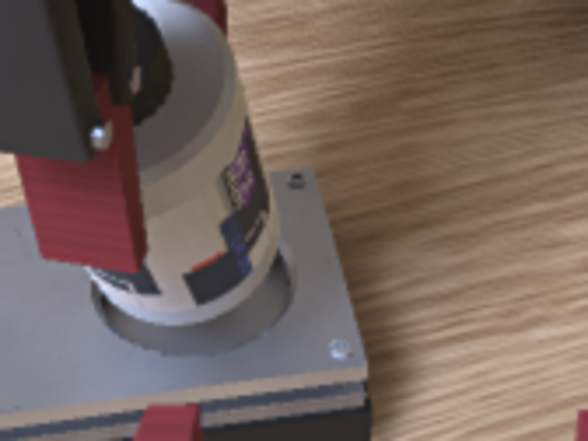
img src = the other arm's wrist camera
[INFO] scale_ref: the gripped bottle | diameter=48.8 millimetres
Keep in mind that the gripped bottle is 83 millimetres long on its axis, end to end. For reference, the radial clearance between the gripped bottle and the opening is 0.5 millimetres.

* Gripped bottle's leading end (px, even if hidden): [184, 239]
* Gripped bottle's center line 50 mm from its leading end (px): [138, 136]
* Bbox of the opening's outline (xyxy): [98, 210, 289, 350]
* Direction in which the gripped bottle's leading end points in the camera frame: [0.15, 0.23, 0.96]
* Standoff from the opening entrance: 0.012 m
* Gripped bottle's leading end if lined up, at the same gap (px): [190, 244]
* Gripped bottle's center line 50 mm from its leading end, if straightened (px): [170, 82]
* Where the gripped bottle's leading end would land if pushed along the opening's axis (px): [187, 270]

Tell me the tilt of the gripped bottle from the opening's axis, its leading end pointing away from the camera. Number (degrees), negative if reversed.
17

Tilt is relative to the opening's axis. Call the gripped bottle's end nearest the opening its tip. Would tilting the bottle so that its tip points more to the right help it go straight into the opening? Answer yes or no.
no

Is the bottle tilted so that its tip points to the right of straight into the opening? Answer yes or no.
yes
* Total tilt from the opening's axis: 19 deg
